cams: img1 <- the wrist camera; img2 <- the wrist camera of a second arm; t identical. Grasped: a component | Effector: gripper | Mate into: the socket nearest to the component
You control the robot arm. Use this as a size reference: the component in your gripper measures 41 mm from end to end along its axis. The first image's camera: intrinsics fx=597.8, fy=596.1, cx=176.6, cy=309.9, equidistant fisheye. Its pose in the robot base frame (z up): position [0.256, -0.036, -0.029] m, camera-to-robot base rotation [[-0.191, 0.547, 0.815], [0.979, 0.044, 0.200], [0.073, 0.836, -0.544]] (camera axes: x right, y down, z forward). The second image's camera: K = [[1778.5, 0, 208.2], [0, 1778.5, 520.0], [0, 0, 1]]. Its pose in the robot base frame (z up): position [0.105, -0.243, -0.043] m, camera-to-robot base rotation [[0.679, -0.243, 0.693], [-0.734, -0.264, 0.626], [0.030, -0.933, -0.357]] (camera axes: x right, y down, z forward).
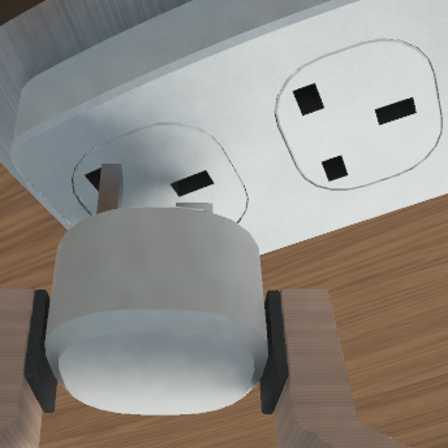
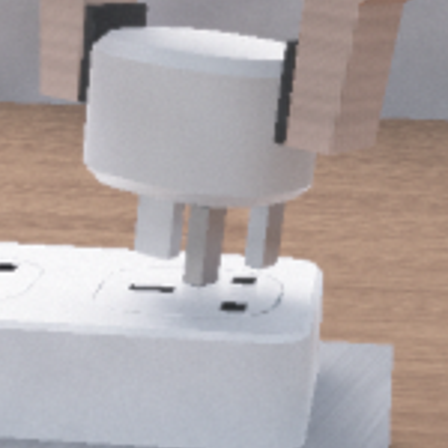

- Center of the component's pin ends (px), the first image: (159, 207)
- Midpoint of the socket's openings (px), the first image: (162, 195)
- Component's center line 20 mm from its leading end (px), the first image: (158, 282)
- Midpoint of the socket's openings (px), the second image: (190, 290)
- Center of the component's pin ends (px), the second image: (189, 264)
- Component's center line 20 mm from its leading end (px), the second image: (200, 160)
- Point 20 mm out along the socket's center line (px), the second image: (192, 187)
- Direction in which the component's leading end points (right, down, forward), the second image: [-0.11, 0.92, 0.37]
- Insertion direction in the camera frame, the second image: [-0.03, 0.93, 0.36]
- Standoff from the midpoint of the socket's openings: 5.6 mm
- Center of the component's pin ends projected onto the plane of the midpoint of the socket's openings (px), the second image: (188, 293)
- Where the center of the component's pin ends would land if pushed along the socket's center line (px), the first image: (158, 189)
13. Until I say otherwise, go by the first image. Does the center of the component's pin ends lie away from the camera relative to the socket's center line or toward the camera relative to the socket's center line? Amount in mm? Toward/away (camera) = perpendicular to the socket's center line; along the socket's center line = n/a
2.1 mm toward
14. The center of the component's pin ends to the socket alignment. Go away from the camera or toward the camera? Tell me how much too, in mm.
2.1 mm away
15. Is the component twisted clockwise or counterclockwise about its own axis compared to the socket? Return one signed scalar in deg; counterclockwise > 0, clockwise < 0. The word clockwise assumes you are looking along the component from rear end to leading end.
-25.8
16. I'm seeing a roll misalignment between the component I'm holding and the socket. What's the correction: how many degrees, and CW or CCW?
25.8° CCW
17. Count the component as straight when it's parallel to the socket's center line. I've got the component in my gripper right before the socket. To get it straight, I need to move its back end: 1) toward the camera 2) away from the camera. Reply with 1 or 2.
1
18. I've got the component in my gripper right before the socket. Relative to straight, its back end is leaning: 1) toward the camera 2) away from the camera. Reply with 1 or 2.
2
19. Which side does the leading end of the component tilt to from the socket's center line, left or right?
Right
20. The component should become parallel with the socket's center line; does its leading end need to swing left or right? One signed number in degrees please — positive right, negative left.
-4.1
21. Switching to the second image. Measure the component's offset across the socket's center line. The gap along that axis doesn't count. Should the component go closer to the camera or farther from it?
Farther
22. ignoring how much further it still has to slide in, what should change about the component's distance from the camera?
make it farther
